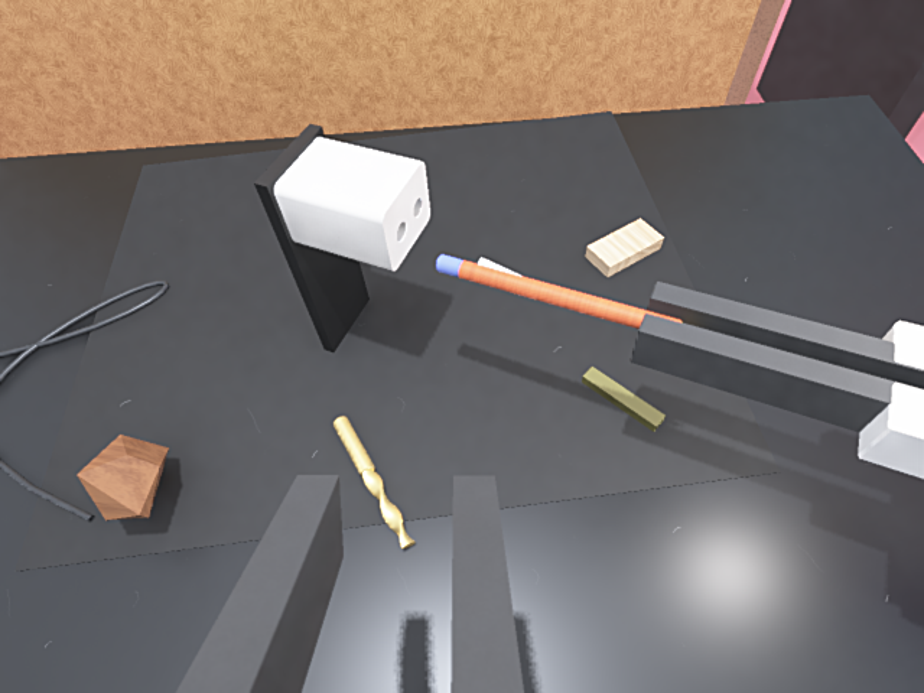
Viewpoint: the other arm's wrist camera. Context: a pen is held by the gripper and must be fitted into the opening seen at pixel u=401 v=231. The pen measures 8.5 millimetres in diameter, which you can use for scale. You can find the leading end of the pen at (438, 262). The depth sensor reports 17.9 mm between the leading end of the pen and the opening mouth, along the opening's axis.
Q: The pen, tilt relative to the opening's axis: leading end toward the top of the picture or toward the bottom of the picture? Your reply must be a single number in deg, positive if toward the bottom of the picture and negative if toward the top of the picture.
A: 0
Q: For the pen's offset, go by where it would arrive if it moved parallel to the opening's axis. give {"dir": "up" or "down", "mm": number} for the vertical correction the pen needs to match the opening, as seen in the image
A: {"dir": "up", "mm": 9.3}
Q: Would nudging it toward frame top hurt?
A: No
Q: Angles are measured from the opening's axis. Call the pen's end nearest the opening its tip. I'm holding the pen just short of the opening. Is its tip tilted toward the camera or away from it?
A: Away from the camera.
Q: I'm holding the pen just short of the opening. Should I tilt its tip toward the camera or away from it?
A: Toward the camera.
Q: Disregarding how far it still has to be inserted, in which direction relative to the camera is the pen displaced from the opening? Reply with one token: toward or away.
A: away
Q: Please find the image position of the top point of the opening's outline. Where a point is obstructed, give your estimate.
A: (404, 222)
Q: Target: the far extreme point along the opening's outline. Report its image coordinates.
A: (405, 233)
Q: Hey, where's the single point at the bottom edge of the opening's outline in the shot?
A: (399, 241)
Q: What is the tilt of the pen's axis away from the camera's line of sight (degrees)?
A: 68°
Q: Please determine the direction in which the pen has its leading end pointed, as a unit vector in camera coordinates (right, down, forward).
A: [-0.90, -0.30, 0.31]
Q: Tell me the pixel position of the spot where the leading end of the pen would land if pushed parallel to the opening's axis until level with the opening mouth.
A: (406, 253)
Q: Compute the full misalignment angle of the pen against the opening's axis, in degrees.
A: 3°
